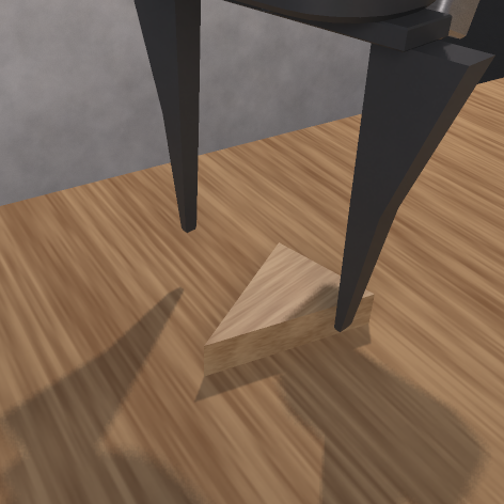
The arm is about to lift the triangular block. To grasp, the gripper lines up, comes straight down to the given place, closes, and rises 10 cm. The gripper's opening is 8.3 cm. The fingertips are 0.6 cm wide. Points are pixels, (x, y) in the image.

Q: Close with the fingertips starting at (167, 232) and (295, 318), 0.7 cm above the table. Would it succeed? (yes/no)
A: no
